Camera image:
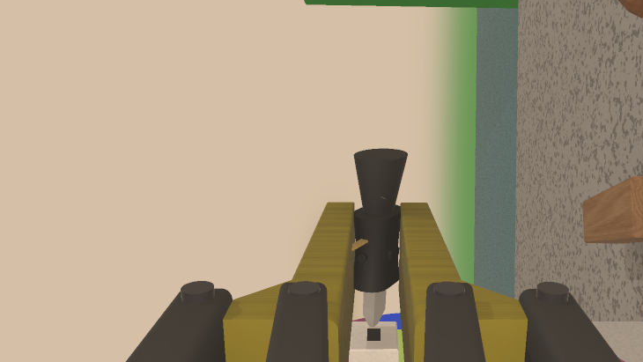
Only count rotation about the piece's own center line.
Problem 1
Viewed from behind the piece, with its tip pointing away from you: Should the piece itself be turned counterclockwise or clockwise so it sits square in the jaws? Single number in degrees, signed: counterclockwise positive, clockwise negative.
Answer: 28
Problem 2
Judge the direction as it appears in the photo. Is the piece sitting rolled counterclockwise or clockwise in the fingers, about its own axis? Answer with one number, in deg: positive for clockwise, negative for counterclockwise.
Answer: 28
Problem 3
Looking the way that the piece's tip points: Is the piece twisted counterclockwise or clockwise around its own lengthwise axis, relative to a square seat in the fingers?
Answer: clockwise
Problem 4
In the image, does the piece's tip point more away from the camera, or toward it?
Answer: away
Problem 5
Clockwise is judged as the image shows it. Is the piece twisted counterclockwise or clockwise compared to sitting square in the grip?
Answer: clockwise
